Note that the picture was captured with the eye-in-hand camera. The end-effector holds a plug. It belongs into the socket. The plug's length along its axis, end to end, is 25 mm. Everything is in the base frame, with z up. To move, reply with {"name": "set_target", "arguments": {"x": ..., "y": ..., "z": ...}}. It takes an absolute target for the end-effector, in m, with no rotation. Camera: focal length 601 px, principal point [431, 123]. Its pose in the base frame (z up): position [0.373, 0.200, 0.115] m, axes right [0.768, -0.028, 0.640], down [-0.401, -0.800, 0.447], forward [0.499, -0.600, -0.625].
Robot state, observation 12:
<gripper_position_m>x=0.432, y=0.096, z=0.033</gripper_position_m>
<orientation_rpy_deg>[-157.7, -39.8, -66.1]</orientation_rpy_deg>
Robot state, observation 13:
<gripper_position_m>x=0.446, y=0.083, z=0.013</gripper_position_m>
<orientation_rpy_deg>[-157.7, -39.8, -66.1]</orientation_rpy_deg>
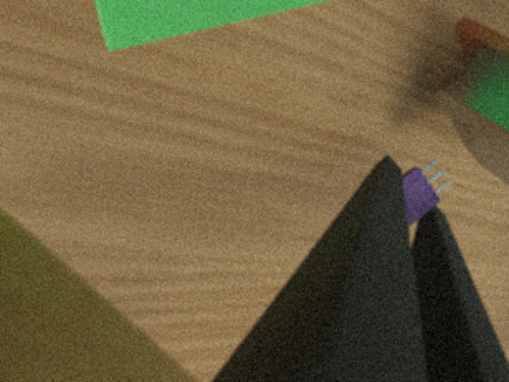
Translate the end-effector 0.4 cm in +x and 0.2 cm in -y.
{"name": "set_target", "arguments": {"x": 0.450, "y": 0.081, "z": 0.013}}

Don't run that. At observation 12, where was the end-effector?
x=0.432, y=0.096, z=0.033
